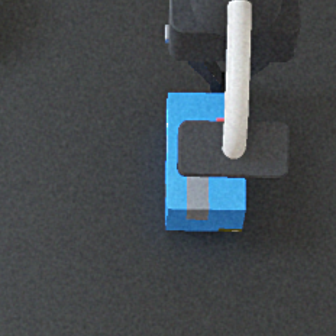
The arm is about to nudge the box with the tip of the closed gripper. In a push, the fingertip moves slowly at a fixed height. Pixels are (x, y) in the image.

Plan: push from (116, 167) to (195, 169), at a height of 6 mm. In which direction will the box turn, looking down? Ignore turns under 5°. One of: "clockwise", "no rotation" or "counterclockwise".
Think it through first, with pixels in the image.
In the image, it goes mostly right.
The center of mass is at (204, 161). Projected to the push's height, it's at (203, 169).
The push's line passes through the center of mass.
Pushing right, through the center of mass, slides it with almost no turn.
Answer: no rotation
